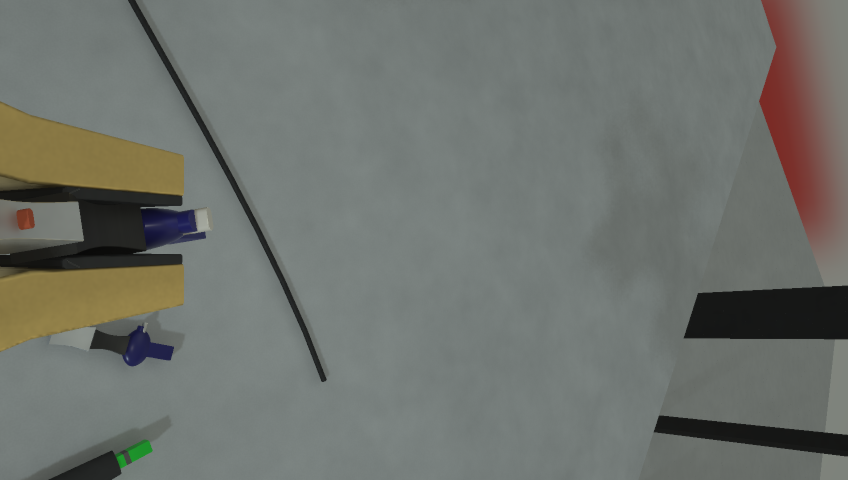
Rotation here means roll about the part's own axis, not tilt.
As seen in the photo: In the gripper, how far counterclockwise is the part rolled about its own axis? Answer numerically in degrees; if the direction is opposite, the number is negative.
9
